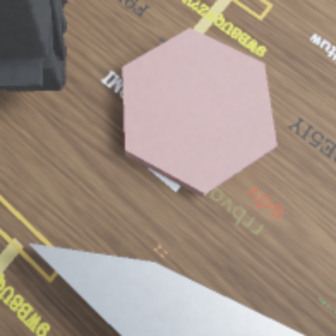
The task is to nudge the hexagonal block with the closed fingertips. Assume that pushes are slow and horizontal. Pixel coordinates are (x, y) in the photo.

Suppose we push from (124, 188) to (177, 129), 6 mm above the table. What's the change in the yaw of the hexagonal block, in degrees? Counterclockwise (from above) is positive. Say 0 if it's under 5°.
0
